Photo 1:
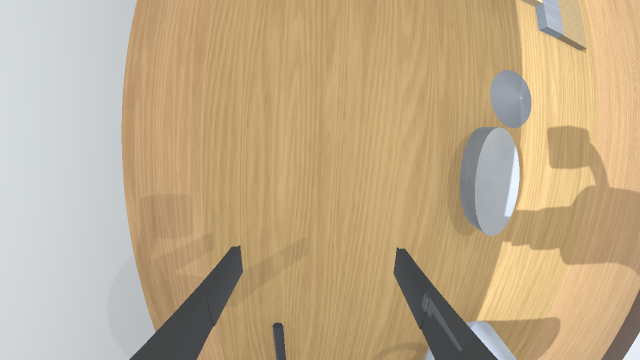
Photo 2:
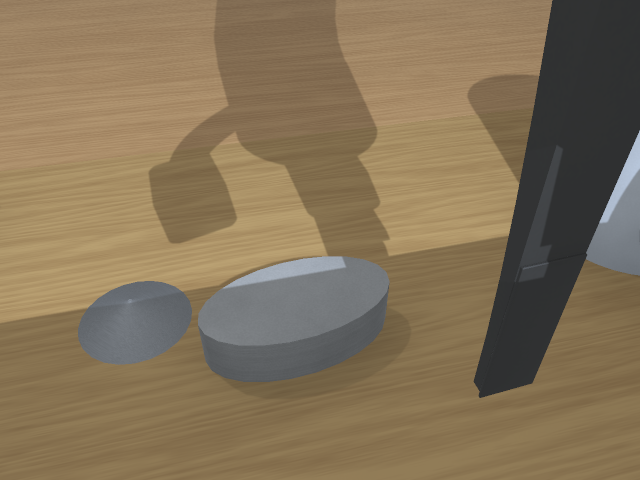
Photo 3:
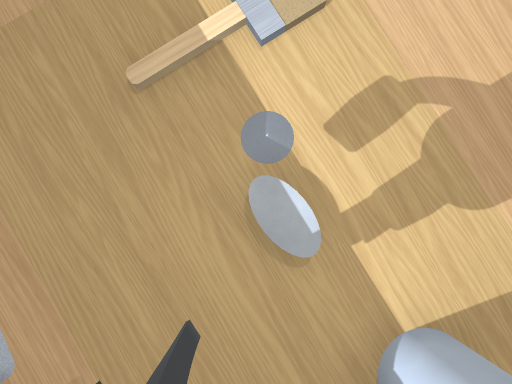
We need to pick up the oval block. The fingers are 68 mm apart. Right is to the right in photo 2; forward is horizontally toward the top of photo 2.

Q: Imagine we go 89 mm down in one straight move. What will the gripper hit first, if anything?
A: The table
